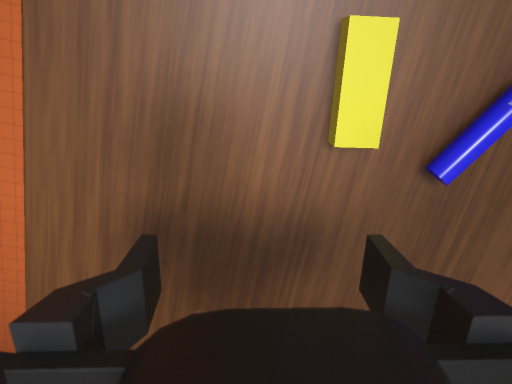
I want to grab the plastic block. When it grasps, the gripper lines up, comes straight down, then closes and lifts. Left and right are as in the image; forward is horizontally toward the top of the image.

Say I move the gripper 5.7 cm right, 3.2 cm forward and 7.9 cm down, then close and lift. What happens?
It's held firmly, and lifts cleanly.

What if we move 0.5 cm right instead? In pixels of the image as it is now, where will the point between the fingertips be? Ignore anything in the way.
[275, 262]

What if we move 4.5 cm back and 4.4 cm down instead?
[256, 292]

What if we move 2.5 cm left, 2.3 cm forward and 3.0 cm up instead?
[176, 253]

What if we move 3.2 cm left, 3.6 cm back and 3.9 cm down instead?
[194, 285]

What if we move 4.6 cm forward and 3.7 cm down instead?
[257, 122]

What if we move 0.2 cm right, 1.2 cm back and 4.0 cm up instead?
[278, 380]

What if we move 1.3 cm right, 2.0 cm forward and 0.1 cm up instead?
[301, 212]
